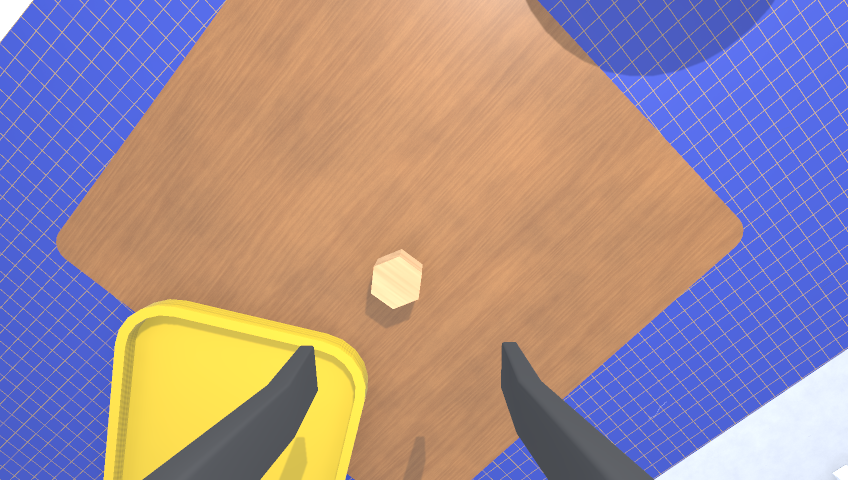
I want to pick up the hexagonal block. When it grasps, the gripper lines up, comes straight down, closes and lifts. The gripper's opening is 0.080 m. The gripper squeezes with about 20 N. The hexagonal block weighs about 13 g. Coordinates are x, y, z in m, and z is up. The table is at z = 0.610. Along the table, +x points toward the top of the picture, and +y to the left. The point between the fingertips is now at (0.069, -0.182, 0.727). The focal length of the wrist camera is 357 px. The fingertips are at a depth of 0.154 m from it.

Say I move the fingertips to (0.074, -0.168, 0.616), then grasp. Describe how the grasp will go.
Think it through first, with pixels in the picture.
Open fingertips: (341, 279) and (450, 277)
Their height above the table: 0.006 m
Way in: clear.
The fingers overlap it by 0.016 m from their tips.
Width at the pads: 0.034 m
Once gripped, the pads press on it head-on.
Weight: about 13 g
Center of mass: (397, 278), 0.002 m horizontally from the middle of where it's gripped
The pads can hold that.
Answer: It's held firmly, and lifts cleanly.
